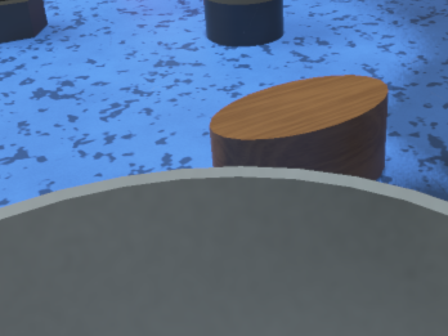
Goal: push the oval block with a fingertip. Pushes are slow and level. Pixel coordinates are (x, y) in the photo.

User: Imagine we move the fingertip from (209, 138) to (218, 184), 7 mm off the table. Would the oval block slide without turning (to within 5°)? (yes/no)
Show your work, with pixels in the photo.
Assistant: In the photo, it goes mostly down.
The center of mass is at (303, 144). Projected to the push's height, it's at (304, 164).
The push's line passes left of the center of mass.
Pushing down, left of the center of mass, turns it counterclockwise.
Answer: no
